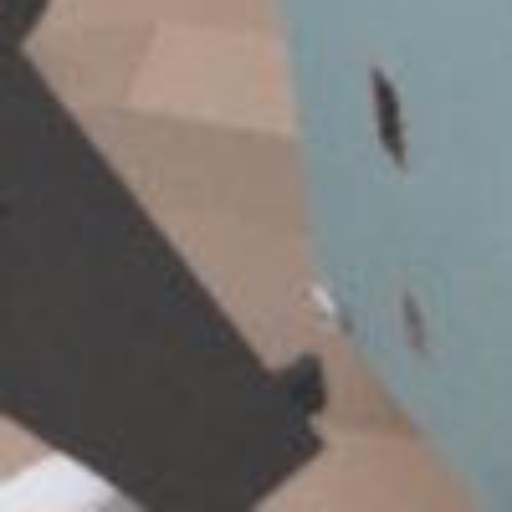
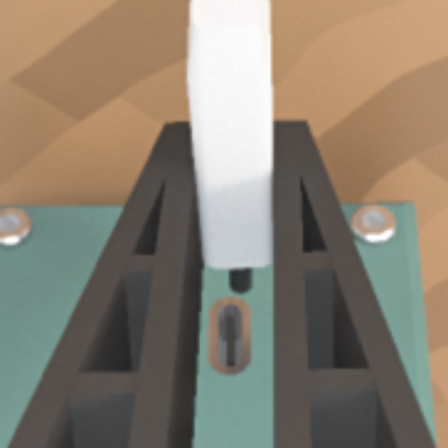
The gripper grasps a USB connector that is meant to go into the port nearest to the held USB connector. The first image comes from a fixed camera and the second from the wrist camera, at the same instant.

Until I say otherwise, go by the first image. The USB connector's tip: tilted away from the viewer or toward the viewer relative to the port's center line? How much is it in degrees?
0°
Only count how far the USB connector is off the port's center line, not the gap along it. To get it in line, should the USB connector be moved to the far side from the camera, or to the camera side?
To the camera side, 2.8 mm.
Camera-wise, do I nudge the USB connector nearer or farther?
nearer
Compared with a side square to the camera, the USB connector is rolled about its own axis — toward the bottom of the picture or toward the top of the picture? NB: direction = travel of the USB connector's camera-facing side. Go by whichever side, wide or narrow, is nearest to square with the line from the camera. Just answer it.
up
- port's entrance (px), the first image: [414, 324]
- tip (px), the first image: [320, 378]
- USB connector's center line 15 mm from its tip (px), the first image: [184, 455]
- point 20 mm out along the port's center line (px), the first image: [232, 424]
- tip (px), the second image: [241, 264]
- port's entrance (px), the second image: [229, 335]
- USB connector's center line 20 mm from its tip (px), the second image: [234, 141]
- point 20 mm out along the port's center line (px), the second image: [225, 223]
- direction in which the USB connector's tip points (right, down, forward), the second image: [0.03, 0.66, 0.75]
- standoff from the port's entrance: 9.8 mm
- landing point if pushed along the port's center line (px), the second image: [242, 317]
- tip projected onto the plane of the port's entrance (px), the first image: [408, 330]
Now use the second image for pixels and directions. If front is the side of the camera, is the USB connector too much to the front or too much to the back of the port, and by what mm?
Too much to the back, 2.4 mm.
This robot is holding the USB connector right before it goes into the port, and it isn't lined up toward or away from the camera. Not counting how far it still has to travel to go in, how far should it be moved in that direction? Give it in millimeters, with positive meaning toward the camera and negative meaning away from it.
+2.4 mm
